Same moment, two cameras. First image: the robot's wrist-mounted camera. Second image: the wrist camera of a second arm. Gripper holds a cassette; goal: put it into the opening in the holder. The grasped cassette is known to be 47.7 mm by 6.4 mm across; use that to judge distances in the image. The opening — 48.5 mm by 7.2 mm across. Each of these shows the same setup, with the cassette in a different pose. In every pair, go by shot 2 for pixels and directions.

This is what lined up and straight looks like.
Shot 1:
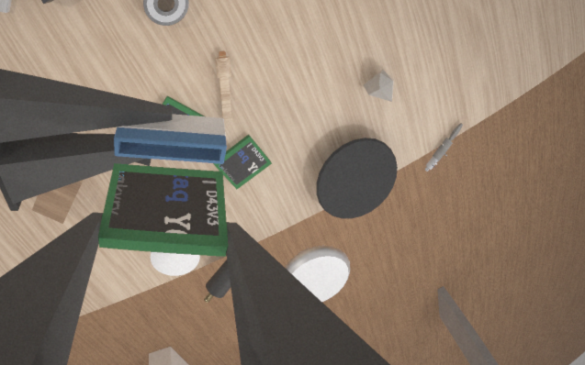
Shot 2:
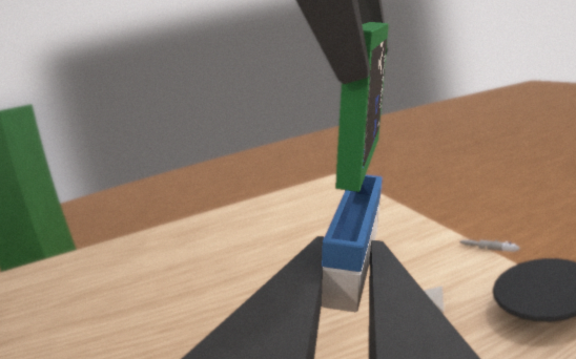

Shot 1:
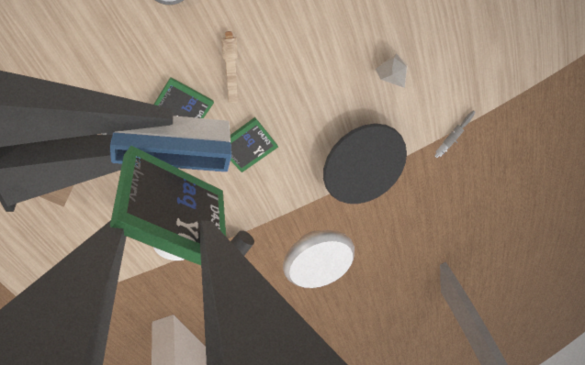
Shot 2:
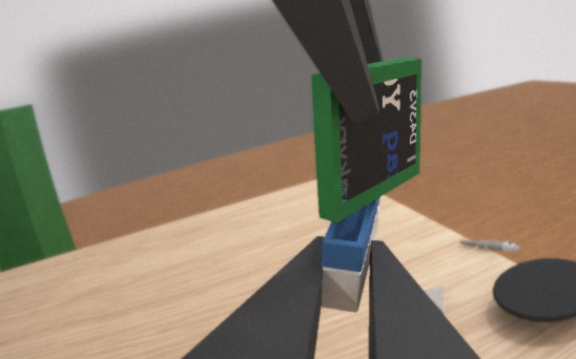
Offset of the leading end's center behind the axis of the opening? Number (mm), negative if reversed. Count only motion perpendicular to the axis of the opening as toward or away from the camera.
2
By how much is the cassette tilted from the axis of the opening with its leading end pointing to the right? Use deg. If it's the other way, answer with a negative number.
5
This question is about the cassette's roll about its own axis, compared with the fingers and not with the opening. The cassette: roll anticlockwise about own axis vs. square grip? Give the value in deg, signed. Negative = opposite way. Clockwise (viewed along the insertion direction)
-28
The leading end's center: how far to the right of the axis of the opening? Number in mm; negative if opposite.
5
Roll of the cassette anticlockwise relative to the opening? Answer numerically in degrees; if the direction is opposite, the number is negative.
-28
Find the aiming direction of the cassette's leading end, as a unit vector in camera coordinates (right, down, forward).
[0.02, 0.94, 0.34]

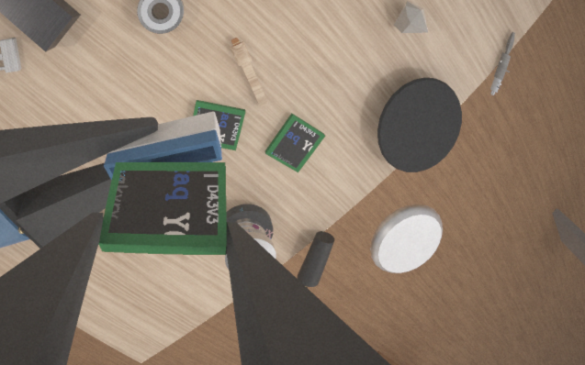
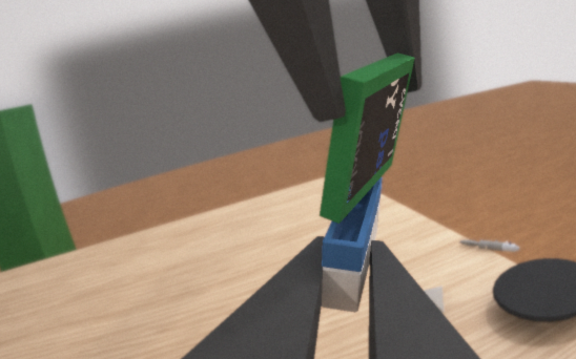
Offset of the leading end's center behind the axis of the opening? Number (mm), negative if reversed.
4
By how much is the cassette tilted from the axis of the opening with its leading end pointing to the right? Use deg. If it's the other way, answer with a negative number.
-6
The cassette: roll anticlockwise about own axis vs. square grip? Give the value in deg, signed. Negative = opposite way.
8
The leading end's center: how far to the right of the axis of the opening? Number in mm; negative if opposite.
1
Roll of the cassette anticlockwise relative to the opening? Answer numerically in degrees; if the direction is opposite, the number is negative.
-13
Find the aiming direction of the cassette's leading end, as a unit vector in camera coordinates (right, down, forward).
[-0.17, 0.89, 0.43]

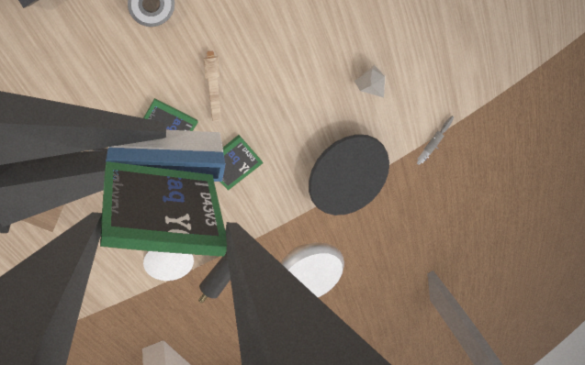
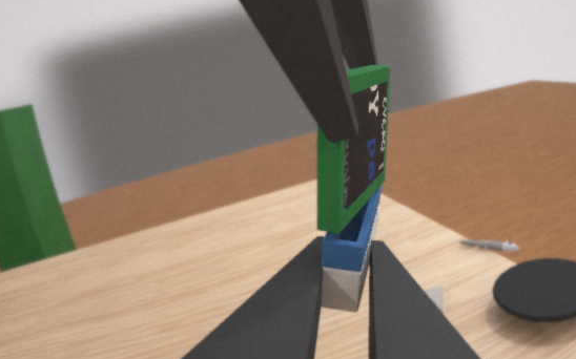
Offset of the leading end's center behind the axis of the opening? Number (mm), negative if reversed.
-3
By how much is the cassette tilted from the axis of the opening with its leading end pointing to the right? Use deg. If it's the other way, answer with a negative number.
2
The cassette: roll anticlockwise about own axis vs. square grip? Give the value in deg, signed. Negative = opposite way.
-9
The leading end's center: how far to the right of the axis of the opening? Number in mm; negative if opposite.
0
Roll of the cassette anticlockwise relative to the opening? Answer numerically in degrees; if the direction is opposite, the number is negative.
-10
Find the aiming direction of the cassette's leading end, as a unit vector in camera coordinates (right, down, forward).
[-0.04, 0.96, 0.29]
